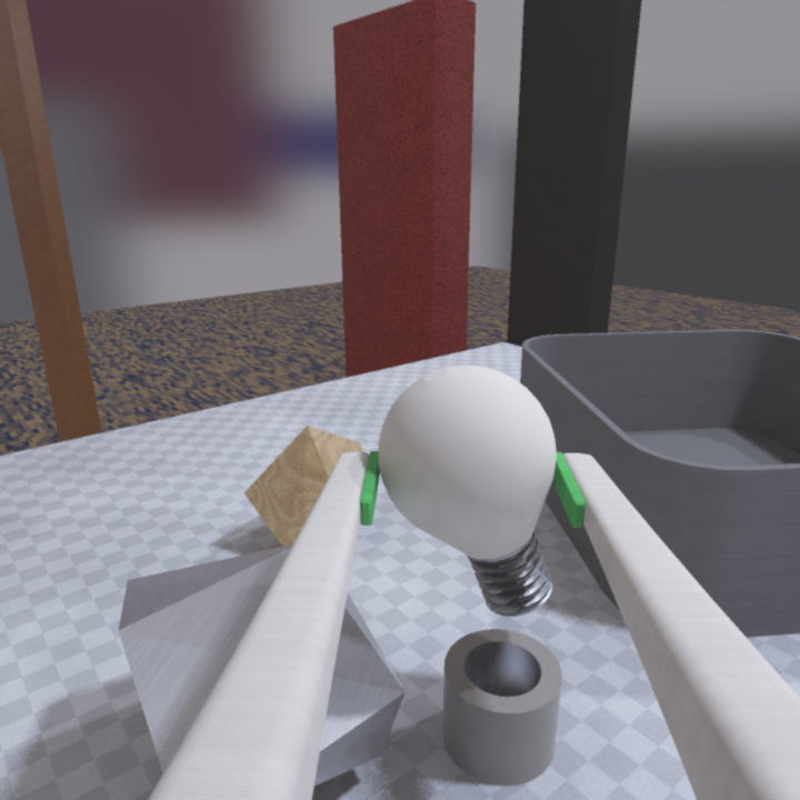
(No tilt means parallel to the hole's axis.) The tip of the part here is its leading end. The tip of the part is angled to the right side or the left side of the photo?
It is angled to the right side.
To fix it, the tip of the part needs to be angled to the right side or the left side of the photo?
It needs to be angled to the left side.
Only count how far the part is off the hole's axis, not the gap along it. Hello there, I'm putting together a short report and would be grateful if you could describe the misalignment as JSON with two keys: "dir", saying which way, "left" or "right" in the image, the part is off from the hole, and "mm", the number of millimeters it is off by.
{"dir": "right", "mm": 3.0}
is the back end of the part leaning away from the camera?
no
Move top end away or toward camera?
away
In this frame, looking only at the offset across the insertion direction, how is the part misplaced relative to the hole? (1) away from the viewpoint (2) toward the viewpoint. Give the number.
1
